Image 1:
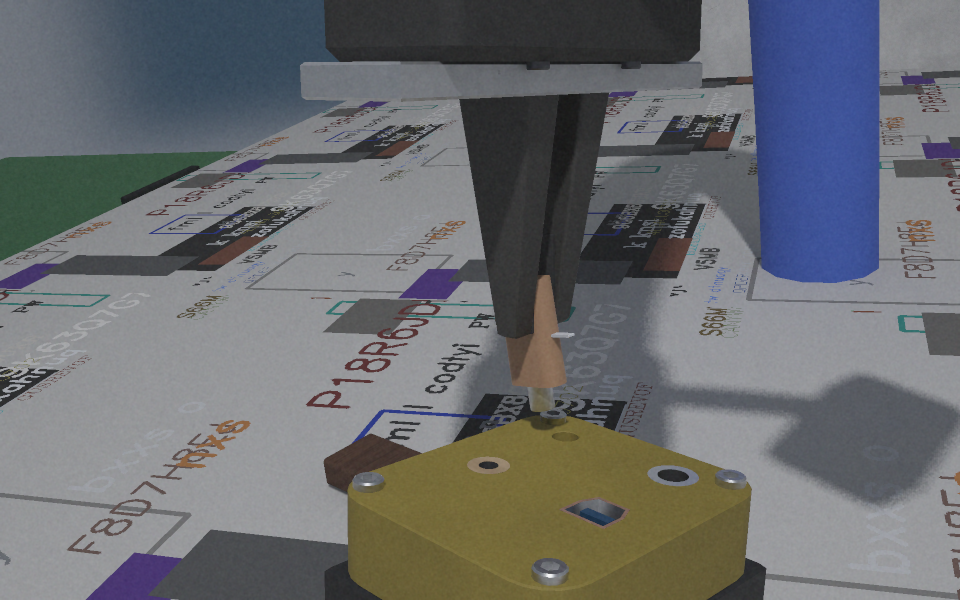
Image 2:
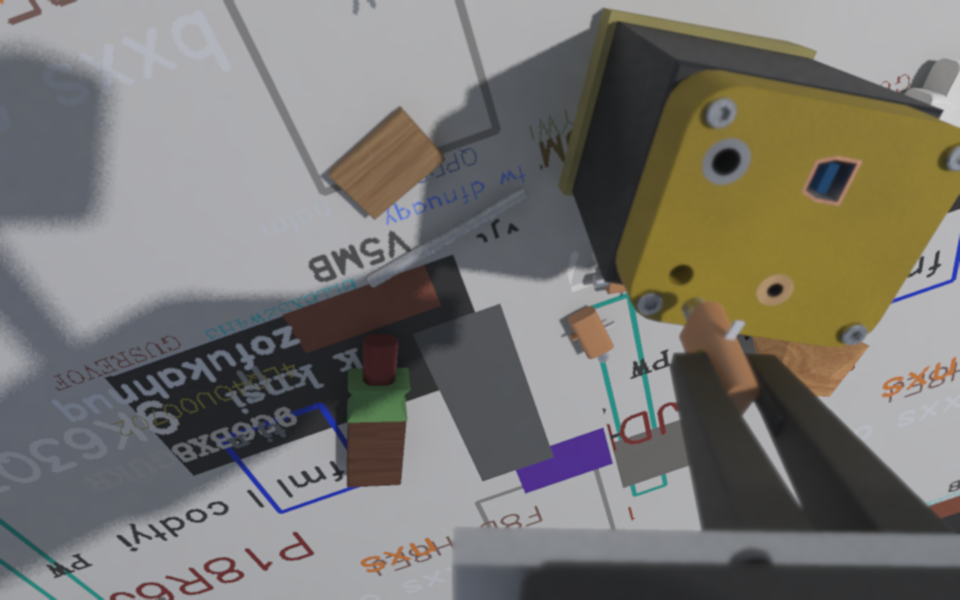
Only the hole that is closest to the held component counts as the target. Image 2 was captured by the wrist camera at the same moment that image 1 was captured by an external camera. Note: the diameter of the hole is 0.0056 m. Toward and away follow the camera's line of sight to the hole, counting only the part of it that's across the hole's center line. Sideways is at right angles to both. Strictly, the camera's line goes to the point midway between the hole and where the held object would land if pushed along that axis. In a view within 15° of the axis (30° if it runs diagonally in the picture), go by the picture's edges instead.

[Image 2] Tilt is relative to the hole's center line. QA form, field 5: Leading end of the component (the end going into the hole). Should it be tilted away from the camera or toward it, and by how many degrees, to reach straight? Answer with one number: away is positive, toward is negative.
10°
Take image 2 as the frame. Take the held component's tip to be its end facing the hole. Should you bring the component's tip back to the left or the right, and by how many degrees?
The left, 5°
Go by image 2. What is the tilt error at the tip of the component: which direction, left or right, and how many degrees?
Right, 5°
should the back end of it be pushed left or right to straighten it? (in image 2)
right
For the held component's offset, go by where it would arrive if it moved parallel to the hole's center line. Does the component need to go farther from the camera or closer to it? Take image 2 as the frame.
Closer to the camera, by 5 mm.
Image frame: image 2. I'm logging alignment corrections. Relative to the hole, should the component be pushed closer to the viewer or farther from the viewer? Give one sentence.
It should be pushed closer to the viewer.
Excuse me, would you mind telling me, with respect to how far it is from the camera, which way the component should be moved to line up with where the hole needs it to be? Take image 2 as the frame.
Nearer the camera
